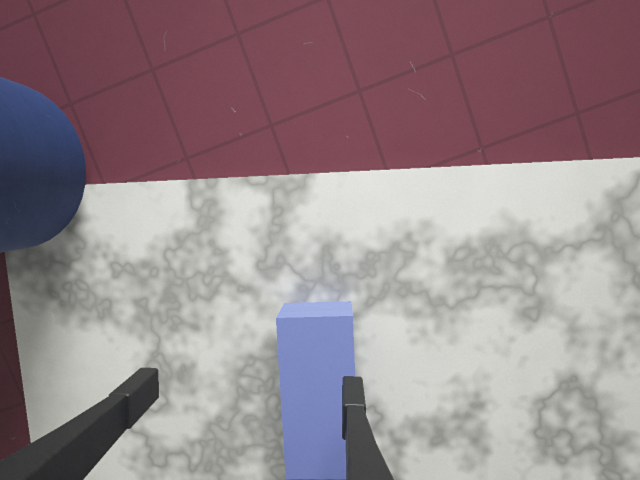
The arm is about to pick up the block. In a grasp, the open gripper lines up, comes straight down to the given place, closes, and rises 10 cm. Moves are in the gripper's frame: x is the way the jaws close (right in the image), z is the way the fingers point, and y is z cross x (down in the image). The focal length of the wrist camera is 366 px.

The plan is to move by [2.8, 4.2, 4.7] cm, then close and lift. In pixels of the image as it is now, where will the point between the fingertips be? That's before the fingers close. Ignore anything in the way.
[323, 419]

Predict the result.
It's held firmly, and lifts cleanly.
